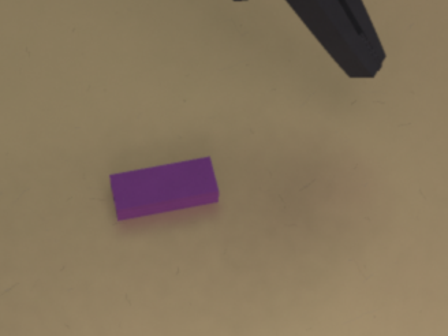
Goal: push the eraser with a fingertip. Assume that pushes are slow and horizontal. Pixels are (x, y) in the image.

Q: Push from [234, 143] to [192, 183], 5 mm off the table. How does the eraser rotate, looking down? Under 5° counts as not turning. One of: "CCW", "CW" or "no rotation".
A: CW
